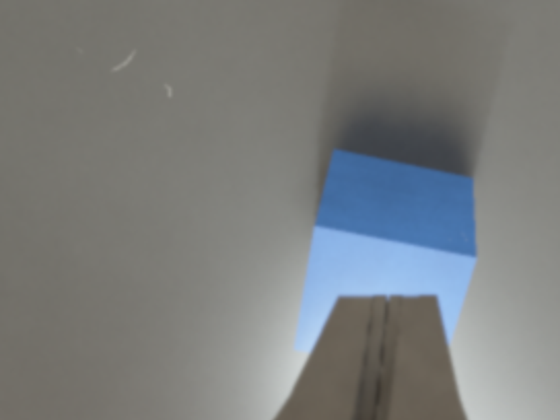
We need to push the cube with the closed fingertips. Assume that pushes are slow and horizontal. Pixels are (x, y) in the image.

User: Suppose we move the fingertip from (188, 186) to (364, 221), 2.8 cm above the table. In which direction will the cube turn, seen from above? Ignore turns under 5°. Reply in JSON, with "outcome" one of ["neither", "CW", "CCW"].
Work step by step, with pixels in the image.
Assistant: In the image, it goes mostly right.
The center of mass is at (386, 261). Projected to the push's height, it's at (385, 270).
The push's line passes above the center of mass.
Pushing right, above the center of mass, turns it clockwise.
Answer: {"outcome": "CW"}
